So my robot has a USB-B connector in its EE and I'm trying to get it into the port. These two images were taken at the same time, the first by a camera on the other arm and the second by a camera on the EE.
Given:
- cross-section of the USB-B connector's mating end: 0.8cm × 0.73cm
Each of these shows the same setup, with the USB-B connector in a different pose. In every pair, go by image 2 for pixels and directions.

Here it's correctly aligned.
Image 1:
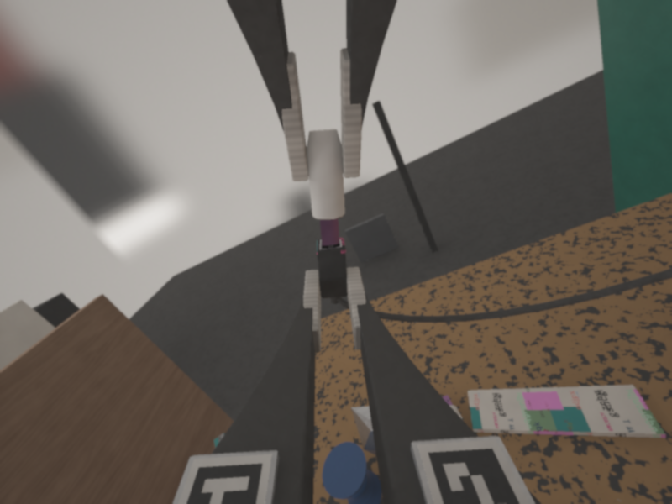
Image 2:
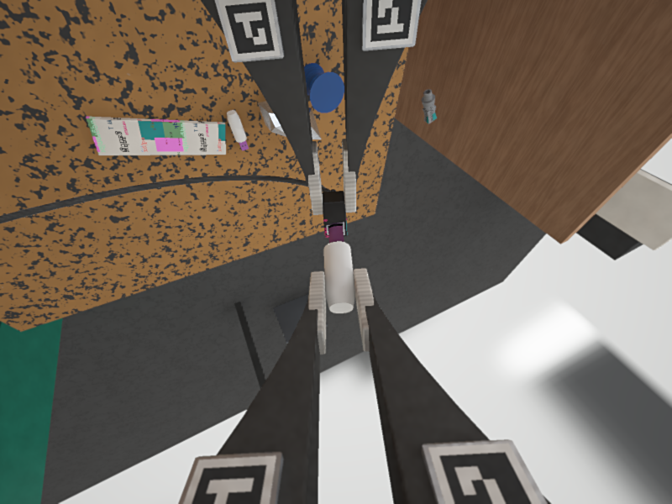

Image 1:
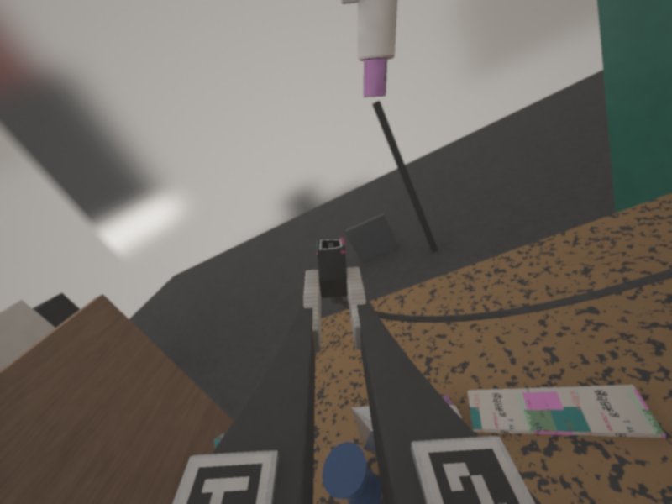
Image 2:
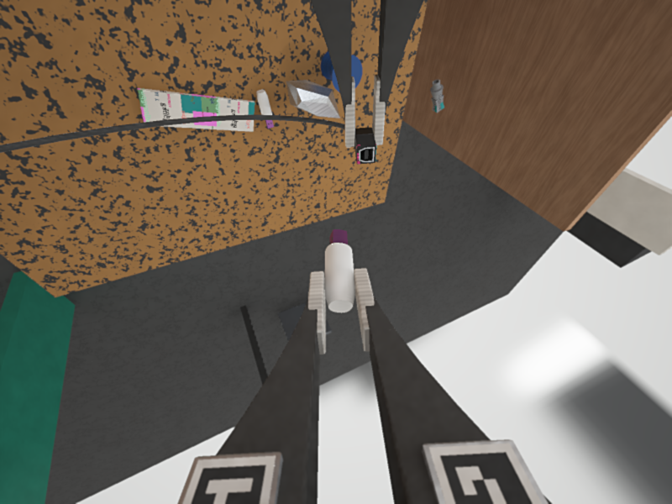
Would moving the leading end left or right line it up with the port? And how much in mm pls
right, 22 mm

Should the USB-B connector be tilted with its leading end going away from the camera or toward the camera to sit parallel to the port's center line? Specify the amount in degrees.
toward, 2.9 degrees

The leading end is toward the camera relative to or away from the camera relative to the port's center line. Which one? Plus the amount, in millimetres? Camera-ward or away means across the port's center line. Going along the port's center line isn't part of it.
away, 10 mm

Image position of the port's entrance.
(366,155)

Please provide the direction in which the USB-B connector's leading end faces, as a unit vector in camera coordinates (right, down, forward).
[-0.01, -0.72, 0.69]

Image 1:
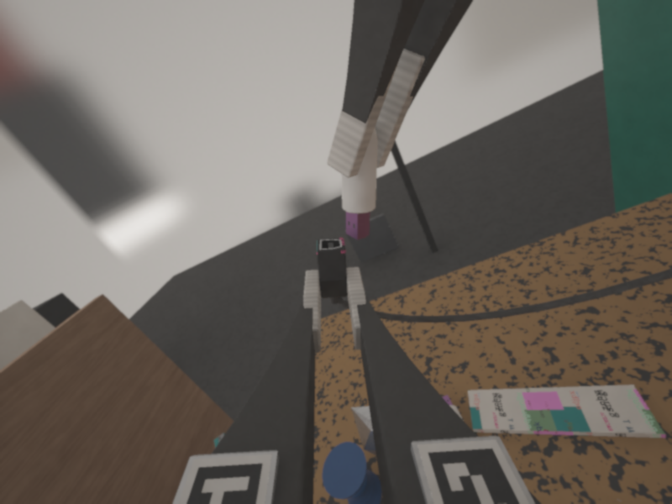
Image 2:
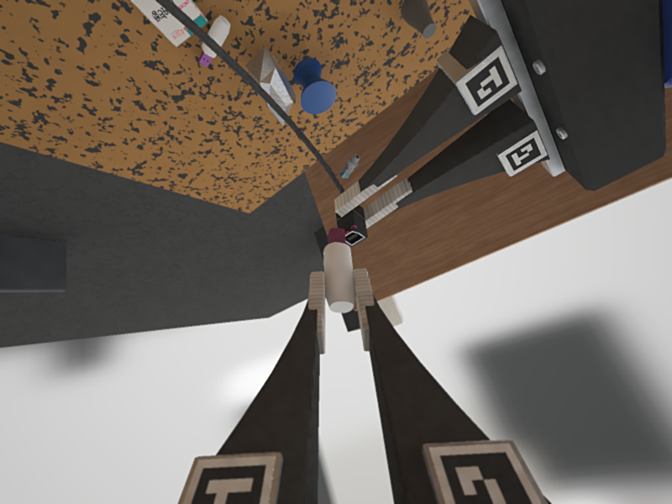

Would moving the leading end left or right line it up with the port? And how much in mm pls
right, 9 mm

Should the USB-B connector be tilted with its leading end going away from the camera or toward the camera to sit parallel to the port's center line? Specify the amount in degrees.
toward, 2.2 degrees

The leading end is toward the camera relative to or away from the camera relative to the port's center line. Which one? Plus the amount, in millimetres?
toward, 8 mm

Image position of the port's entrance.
(353,237)

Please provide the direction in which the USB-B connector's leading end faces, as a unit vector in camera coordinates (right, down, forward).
[-0.04, -0.75, 0.66]

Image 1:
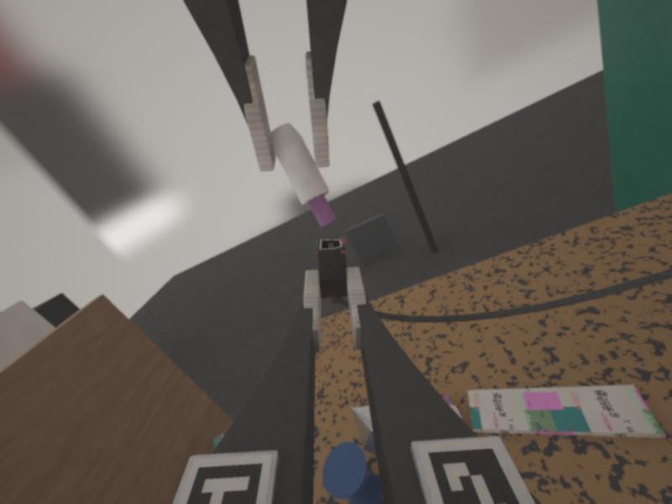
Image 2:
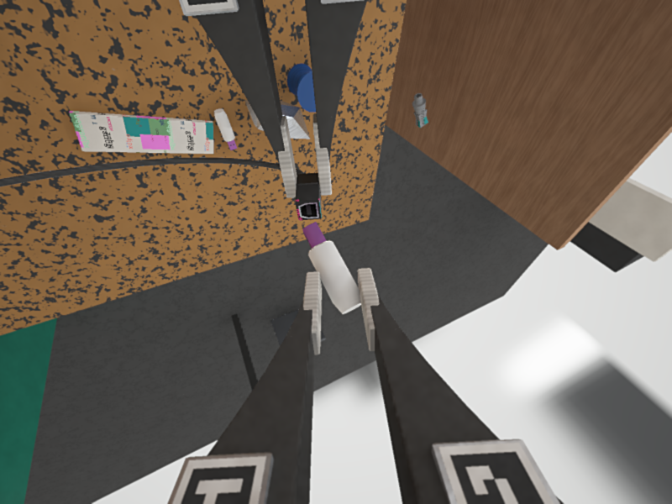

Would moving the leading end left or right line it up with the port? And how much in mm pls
left, 1 mm

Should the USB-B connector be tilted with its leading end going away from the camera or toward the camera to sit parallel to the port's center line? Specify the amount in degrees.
away, 17.2 degrees

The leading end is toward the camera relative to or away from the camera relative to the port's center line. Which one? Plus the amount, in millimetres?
away, 4 mm

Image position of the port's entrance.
(308,210)

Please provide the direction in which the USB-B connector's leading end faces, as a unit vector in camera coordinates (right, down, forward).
[-0.45, -0.83, 0.33]

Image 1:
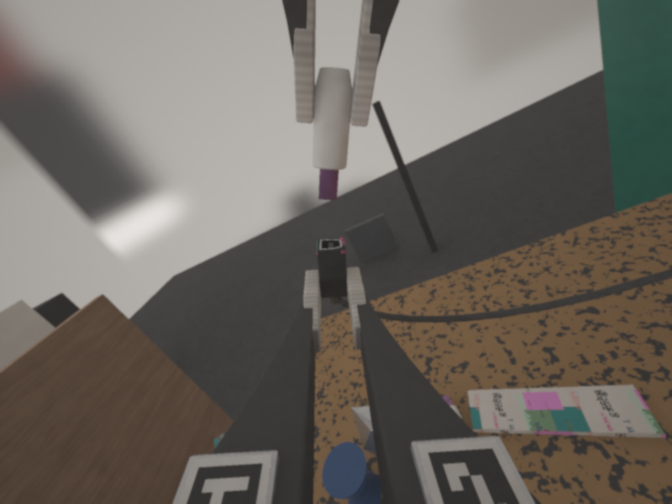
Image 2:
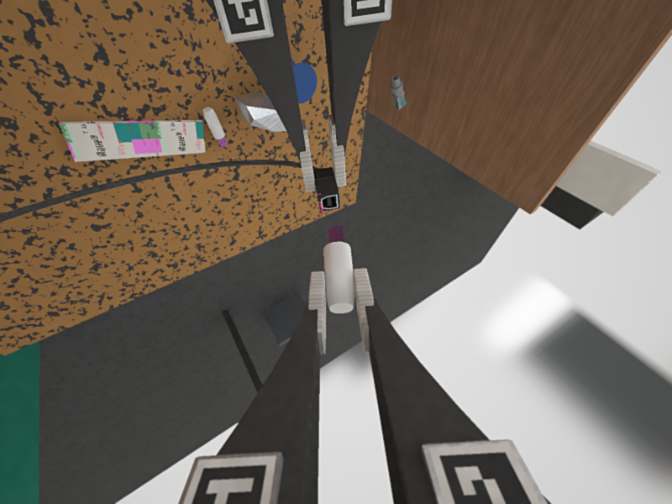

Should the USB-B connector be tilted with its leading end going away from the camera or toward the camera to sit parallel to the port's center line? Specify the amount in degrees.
toward, 1.4 degrees

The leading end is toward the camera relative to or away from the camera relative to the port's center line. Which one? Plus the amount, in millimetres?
away, 2 mm

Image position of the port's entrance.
(329,202)

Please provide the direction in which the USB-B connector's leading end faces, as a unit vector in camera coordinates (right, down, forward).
[-0.04, -0.78, 0.62]
